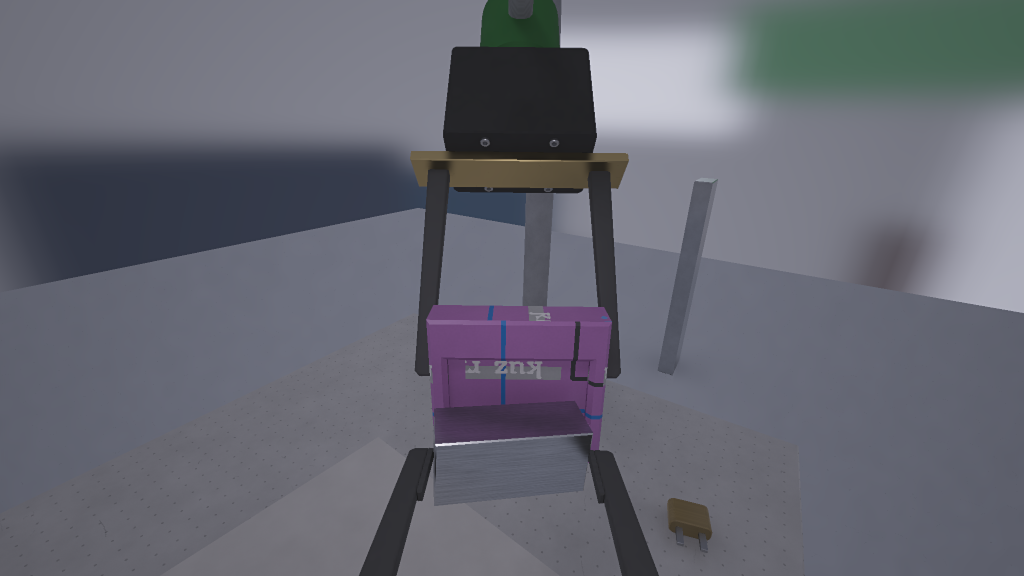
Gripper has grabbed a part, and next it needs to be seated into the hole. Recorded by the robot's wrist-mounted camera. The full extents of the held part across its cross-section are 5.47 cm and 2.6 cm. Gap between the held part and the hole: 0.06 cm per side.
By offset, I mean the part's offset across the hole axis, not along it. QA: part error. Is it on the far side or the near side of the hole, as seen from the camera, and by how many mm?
Far side, 13.4 mm
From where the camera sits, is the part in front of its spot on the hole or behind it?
behind
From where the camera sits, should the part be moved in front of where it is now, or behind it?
in front
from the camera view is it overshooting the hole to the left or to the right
to the left
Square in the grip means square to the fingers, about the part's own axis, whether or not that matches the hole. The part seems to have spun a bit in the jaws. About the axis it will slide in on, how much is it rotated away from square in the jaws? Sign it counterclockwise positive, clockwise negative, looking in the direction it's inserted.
-3.8°
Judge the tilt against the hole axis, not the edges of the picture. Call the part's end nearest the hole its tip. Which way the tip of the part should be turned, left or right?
It should be turned to the right.
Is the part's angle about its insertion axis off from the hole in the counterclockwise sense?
No.
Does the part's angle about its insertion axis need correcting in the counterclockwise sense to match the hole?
Yes.
